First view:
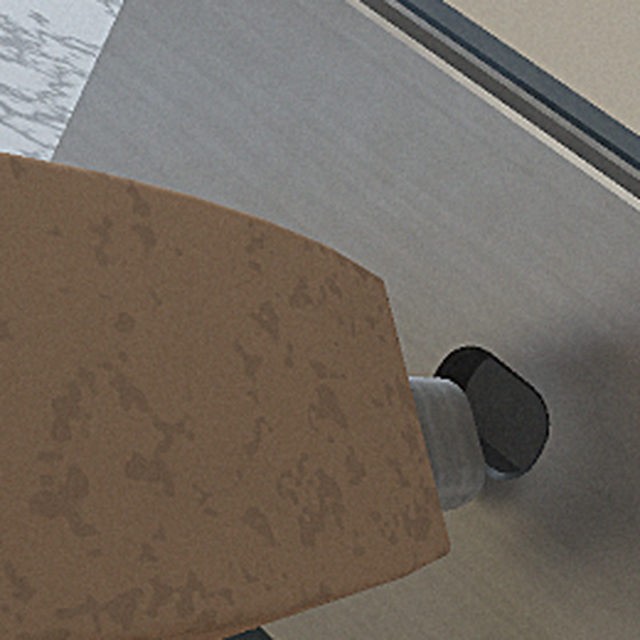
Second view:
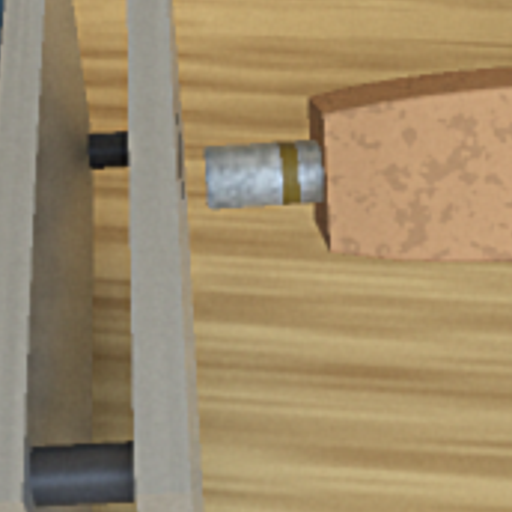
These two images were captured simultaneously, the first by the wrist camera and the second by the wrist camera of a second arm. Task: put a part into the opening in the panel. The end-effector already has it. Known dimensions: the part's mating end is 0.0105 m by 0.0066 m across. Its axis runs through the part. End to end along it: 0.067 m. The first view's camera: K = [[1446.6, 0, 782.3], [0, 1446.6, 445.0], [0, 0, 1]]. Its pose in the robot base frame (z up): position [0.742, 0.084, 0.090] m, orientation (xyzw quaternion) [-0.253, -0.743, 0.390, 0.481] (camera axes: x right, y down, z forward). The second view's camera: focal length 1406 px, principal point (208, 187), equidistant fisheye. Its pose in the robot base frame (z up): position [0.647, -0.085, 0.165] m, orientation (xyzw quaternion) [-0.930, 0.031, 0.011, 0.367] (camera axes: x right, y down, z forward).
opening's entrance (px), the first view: (487, 412)
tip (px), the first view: (446, 444)
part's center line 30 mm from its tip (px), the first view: (141, 444)
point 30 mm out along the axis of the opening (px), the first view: (200, 402)
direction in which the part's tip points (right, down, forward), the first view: [0.41, 0.00, 0.91]
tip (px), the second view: (205, 177)
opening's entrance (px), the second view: (180, 158)
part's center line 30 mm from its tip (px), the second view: (466, 160)
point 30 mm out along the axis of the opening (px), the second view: (445, 141)
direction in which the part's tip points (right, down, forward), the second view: [-1.00, 0.06, 0.00]
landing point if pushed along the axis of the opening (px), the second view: (182, 179)
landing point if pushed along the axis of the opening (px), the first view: (467, 444)

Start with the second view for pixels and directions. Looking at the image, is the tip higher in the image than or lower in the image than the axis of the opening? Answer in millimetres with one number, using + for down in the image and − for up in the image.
2.3

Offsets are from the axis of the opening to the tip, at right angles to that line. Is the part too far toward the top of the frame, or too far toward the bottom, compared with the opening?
Too far toward the bottom

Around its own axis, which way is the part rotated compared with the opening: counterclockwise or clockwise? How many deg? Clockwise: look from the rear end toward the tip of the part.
clockwise, 38°

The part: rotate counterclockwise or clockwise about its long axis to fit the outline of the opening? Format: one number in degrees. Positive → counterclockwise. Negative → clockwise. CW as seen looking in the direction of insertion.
38

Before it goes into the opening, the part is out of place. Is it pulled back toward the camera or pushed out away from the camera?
Pushed out

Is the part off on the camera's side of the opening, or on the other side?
the other side
